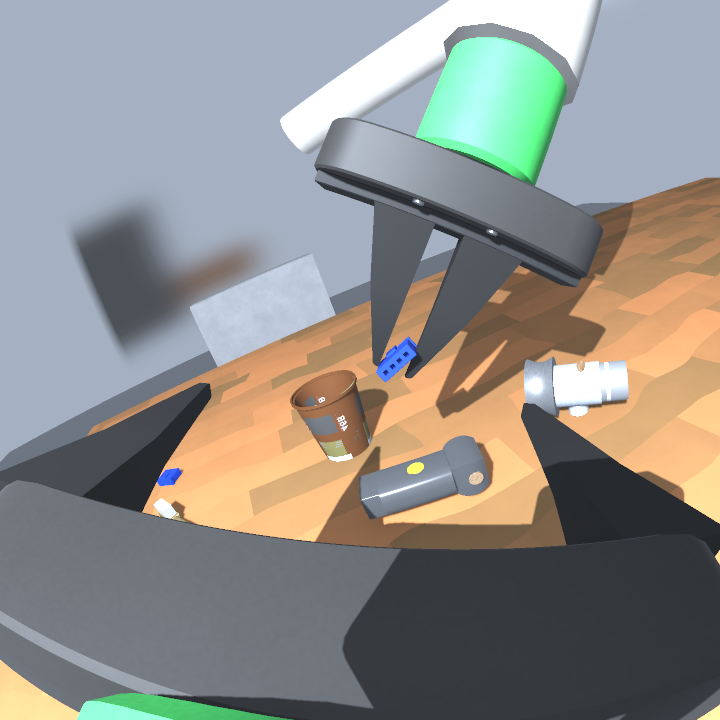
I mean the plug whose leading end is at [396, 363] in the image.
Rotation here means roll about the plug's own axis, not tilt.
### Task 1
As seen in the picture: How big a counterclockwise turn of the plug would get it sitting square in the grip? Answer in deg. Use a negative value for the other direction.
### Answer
25

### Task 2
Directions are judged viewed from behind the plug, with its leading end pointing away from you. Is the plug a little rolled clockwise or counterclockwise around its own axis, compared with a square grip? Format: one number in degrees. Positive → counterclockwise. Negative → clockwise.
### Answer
25
